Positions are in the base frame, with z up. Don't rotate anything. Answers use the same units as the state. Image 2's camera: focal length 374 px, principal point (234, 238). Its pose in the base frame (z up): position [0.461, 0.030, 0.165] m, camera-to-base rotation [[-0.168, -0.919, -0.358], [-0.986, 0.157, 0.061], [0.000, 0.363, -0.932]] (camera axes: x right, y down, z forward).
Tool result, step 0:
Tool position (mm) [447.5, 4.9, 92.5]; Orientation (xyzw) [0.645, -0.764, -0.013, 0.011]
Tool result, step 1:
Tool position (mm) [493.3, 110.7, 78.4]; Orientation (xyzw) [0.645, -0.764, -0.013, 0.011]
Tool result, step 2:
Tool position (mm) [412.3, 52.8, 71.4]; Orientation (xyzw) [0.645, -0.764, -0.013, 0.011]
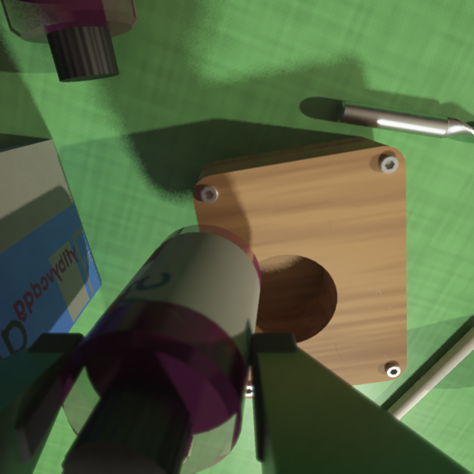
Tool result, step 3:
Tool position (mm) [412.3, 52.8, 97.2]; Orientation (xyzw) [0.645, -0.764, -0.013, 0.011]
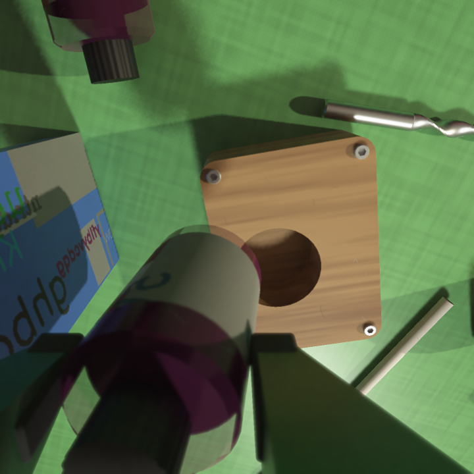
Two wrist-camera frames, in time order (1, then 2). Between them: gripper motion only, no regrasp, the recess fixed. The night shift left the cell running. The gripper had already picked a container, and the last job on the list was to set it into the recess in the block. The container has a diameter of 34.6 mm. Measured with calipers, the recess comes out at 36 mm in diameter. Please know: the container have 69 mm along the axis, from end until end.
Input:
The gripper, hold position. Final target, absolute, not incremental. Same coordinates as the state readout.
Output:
[412.3, 52.8, 97.2]
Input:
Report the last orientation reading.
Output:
[0.645, -0.764, -0.013, 0.011]
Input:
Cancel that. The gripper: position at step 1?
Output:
[493.3, 110.7, 78.4]
